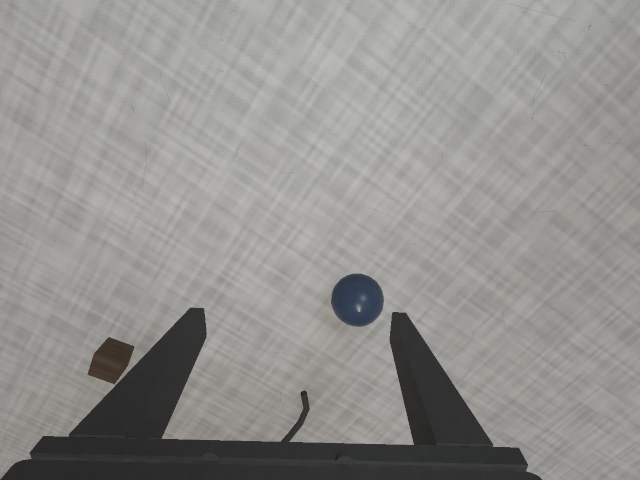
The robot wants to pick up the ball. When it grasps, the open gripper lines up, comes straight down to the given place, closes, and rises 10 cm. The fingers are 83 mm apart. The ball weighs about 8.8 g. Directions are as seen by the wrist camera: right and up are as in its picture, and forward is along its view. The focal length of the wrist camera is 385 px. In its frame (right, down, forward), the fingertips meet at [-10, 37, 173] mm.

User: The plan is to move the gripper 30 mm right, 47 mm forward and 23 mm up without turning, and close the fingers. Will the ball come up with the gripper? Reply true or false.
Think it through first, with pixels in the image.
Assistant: Open fingertips: [282, 262] and [428, 266]
Their height above the table: 10 mm
Way in: clear.
The fingers overlap it by 13 mm from their tips.
They only catch its edge, so the first finger pushes it aside.
Answer: false
